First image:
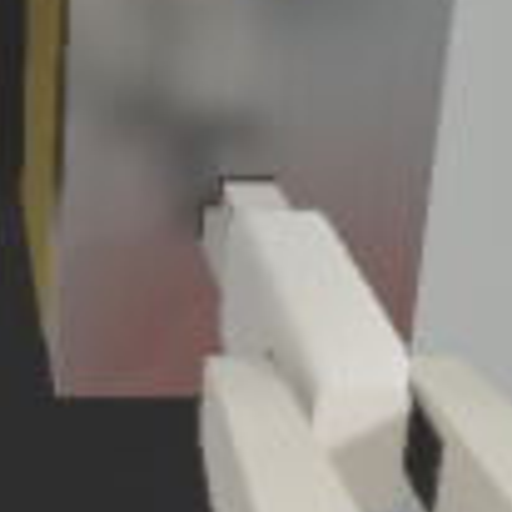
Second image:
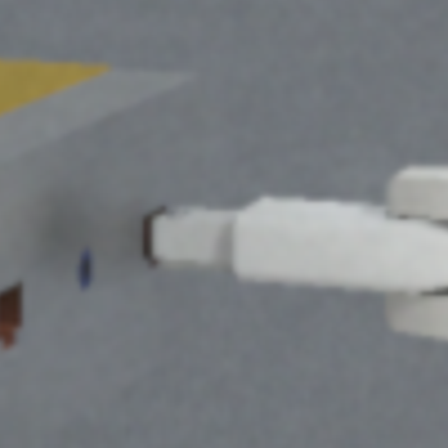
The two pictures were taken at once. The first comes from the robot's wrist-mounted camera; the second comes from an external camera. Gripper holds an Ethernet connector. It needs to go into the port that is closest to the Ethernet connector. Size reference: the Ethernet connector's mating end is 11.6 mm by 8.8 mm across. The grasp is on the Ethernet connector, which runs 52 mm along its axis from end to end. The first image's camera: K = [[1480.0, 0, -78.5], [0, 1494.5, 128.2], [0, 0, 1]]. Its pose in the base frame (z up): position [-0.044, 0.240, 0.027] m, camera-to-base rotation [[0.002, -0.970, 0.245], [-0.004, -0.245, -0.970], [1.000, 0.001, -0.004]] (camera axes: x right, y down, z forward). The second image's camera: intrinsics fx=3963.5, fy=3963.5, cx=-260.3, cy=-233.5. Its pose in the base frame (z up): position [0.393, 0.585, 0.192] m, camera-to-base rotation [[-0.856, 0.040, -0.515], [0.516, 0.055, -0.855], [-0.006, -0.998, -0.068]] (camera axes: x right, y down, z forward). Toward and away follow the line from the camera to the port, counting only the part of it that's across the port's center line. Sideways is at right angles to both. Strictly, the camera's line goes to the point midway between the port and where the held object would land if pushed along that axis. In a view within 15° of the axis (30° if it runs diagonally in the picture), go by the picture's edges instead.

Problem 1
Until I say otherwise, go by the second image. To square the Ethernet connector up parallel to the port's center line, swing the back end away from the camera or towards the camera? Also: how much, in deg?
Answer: 0°
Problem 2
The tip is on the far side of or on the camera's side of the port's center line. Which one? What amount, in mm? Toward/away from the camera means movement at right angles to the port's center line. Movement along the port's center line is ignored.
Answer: 0.2 mm to the far side
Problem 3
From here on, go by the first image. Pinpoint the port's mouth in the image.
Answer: (244, 220)
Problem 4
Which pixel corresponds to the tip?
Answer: (245, 225)
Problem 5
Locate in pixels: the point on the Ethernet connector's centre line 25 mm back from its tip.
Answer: (291, 319)
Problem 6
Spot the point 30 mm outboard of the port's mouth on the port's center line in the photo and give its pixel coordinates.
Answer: (298, 332)
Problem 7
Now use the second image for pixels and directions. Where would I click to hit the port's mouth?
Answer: (155, 231)
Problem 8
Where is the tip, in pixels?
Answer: (162, 232)
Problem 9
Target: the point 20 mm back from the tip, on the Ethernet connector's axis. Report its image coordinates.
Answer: (277, 240)
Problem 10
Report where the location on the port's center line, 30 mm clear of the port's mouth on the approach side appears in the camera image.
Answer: (327, 244)
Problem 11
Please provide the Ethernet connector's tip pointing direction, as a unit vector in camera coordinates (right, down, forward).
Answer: [-0.91, -0.02, 0.41]
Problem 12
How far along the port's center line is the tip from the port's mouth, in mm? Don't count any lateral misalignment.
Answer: 1.3 mm
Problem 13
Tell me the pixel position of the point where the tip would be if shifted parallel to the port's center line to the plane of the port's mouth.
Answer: (155, 231)
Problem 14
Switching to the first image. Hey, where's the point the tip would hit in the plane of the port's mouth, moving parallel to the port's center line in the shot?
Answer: (243, 221)
